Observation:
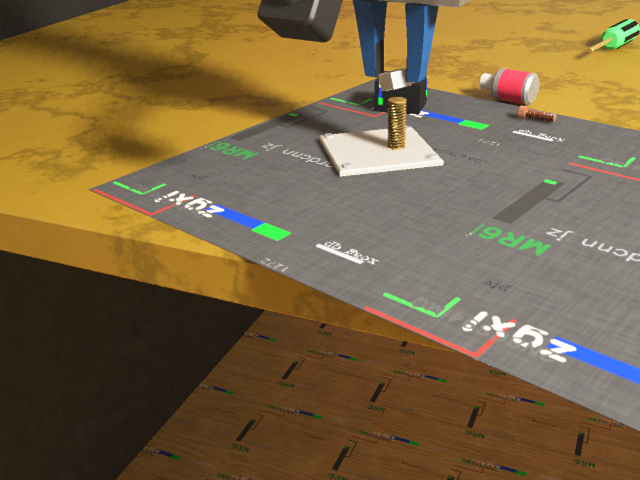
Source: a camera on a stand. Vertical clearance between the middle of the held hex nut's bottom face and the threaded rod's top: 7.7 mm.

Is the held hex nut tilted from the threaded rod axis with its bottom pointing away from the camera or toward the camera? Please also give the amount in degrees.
toward, 12°

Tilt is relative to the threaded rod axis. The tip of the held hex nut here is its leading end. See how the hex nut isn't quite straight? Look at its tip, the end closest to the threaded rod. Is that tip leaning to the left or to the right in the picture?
Right

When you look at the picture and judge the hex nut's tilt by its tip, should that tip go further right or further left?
The tip should go further left.
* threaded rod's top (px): [397, 99]
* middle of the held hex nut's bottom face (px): [398, 87]
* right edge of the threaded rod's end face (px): [406, 99]
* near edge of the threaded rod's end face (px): [397, 102]
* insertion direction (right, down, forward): [0.03, 0.88, 0.47]
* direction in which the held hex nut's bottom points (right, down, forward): [0.23, 0.94, 0.25]
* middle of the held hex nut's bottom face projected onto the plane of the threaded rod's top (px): [397, 99]
